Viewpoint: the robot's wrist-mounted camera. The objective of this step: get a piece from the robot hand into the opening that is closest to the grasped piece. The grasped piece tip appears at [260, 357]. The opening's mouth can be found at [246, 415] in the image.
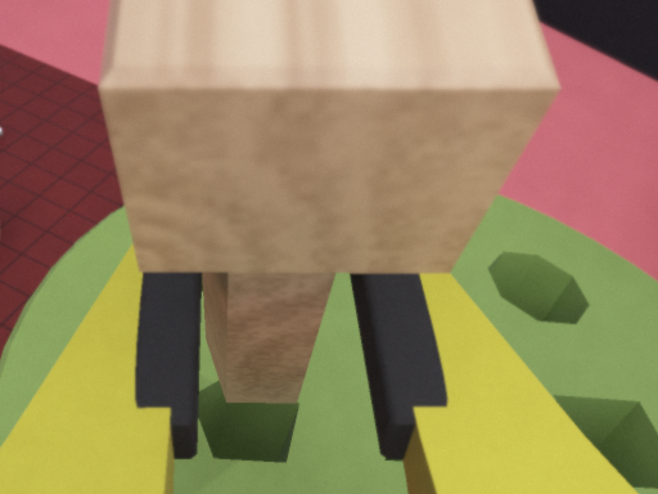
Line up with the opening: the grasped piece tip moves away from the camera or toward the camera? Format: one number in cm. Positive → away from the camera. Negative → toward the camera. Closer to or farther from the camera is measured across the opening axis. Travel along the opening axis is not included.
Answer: -0.4

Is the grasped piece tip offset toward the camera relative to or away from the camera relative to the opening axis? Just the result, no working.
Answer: away

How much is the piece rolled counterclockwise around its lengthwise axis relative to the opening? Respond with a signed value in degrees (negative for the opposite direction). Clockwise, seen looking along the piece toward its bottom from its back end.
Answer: -1

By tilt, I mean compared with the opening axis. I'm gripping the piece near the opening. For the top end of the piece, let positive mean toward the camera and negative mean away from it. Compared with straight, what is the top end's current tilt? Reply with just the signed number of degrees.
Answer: 21

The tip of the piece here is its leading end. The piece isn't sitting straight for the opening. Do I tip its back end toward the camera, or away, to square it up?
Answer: Away
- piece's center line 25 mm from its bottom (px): [267, 302]
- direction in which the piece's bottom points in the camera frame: [0.01, 0.54, 0.84]
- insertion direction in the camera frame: [-0.16, 0.77, 0.62]
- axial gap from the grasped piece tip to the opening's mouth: 1.2 cm
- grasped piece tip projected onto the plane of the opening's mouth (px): [247, 396]
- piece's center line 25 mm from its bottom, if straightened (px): [291, 262]
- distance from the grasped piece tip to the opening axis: 0.4 cm
